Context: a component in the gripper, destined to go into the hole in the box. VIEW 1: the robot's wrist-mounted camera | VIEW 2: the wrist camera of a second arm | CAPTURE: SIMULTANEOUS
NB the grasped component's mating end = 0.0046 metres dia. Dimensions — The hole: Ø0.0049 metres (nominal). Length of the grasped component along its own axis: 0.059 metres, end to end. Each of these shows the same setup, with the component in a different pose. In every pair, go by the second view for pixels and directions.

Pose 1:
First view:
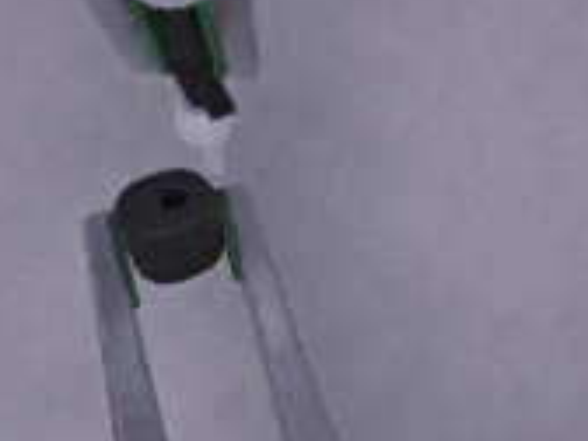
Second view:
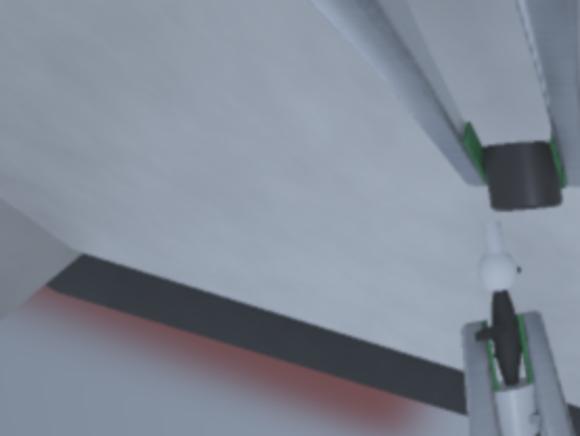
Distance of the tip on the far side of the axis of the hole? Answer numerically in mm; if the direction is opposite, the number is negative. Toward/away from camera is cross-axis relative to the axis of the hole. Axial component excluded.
+6
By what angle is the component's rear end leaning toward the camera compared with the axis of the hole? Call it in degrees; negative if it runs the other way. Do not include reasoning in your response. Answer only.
+6
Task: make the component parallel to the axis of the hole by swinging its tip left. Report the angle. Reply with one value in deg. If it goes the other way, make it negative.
+1
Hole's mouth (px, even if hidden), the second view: (520, 209)

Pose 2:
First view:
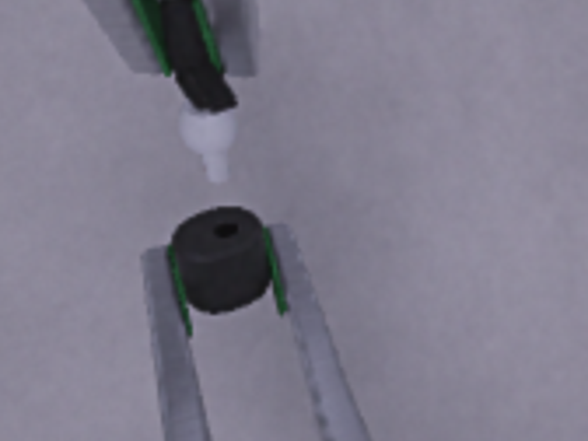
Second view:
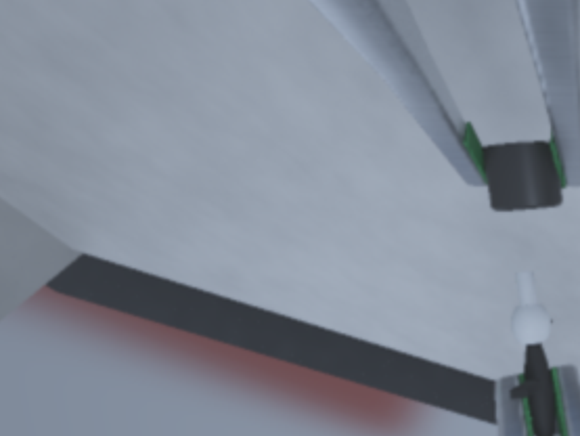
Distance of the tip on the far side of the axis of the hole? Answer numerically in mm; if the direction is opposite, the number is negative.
-3
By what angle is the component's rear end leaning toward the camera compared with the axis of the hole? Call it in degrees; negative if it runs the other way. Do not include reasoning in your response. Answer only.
+12
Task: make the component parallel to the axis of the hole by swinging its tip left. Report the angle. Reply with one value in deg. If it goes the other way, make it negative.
+1
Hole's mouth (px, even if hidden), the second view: (520, 209)

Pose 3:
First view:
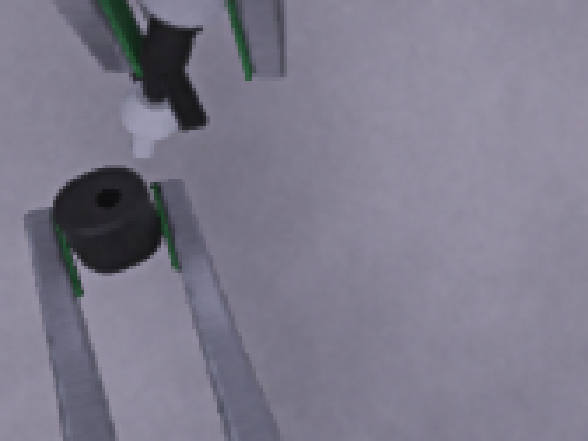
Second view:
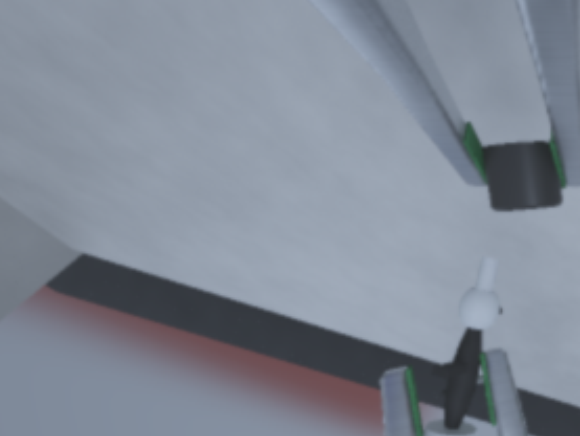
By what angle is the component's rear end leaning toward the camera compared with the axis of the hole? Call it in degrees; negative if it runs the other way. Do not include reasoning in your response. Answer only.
+9
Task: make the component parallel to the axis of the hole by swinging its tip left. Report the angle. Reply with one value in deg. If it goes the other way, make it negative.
+20
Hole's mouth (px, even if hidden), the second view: (520, 209)

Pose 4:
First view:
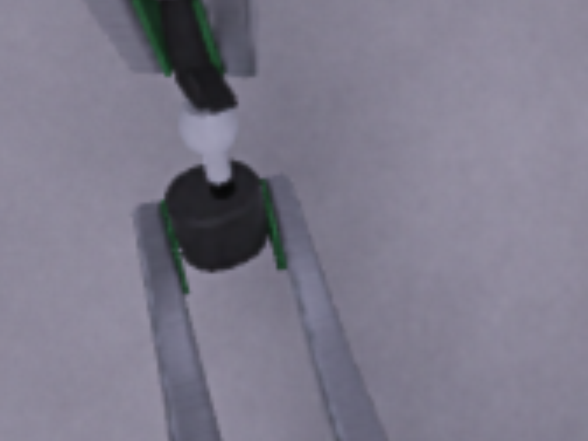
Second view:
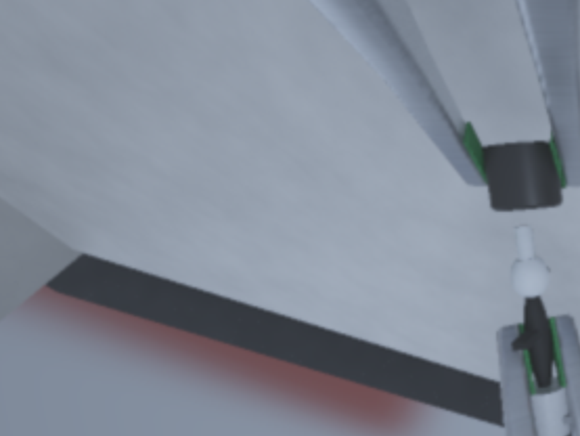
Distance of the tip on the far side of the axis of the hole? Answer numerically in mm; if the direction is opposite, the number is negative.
0
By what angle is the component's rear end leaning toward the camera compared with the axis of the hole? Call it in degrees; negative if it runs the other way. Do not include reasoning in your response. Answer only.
0
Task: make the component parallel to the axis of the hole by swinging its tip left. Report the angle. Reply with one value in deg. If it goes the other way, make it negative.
0
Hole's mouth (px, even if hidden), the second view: (520, 209)
